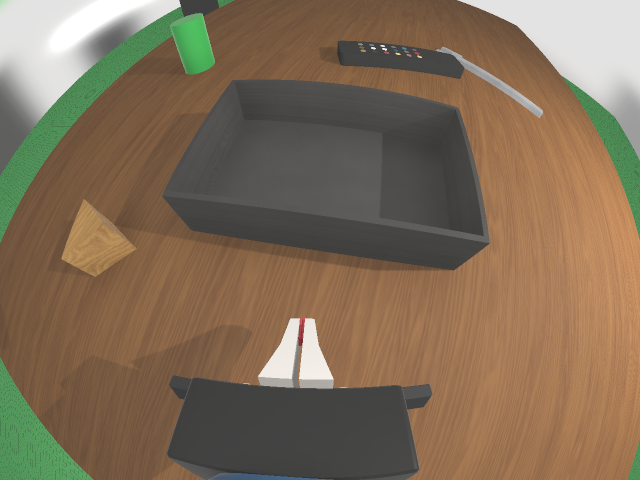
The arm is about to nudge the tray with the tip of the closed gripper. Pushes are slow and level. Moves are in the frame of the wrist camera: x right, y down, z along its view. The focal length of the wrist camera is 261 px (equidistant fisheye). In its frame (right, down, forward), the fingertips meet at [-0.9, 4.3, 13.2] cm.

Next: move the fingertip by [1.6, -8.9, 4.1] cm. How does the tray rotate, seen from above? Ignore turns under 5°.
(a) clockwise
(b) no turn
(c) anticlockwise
b

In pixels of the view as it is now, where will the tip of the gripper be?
[331, 171]

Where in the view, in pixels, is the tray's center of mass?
[332, 164]

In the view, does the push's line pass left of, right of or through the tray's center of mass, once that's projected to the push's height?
Through it

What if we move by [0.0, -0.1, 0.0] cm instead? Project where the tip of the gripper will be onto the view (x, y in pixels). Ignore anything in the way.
[302, 320]

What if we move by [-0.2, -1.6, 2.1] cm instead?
[301, 284]

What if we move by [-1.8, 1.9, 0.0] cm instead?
[269, 353]

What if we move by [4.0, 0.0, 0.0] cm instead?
[377, 320]

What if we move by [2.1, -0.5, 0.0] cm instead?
[342, 312]
